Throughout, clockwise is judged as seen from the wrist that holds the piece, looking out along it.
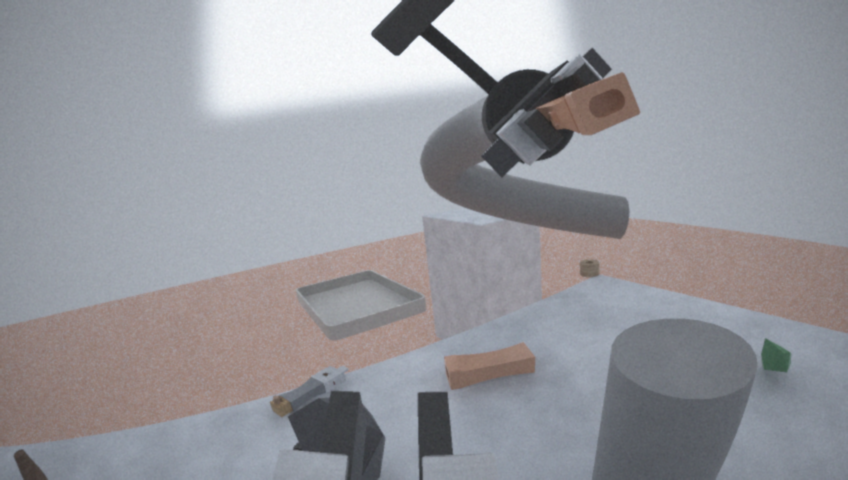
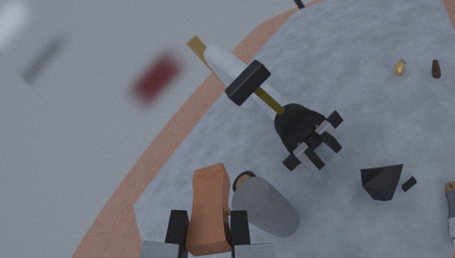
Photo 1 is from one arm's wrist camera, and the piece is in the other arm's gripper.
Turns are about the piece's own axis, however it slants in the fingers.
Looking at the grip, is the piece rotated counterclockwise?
Yes
